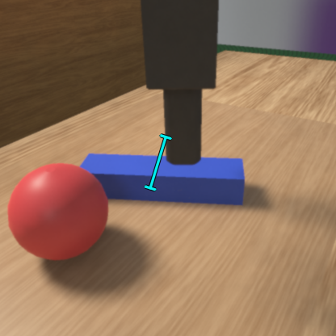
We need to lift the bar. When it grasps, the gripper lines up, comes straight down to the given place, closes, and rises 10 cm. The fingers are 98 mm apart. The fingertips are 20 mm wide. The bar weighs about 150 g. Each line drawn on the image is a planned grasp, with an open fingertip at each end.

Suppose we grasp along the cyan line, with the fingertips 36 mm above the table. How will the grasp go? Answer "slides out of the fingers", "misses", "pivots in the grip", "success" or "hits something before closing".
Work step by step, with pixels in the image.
Open fingertips: [150, 188] and [165, 137]
Way in: clear.
Between the pads: nothing. They close 8 mm short of it.
Answer: misses
